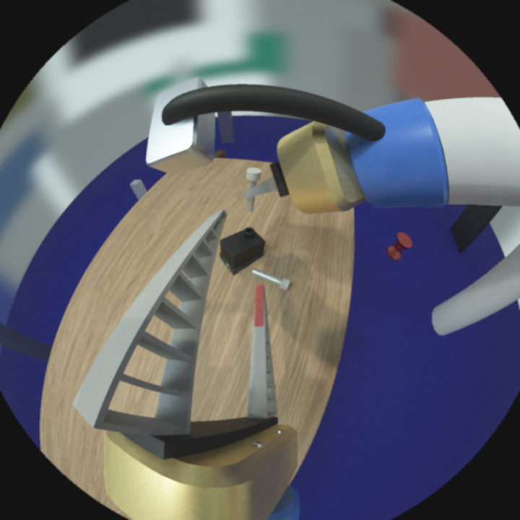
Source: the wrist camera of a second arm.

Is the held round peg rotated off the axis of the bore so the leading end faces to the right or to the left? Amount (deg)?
0°

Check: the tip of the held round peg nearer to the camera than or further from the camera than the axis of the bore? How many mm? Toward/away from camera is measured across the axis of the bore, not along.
Hard to tell from this view: somewhere between 11.0 mm nearer and 1.0 mm nearer. A closer look or another angle would help.

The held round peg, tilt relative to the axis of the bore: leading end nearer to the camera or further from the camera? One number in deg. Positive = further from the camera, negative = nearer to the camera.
0

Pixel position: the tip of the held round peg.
[249, 209]

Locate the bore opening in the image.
[249, 230]

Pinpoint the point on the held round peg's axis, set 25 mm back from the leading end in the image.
[251, 194]

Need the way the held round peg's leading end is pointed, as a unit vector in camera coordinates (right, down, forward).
[-0.12, 0.63, 0.77]

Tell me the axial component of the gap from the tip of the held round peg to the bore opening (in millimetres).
42.2

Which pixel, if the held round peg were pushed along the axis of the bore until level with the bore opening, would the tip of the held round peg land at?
[247, 231]
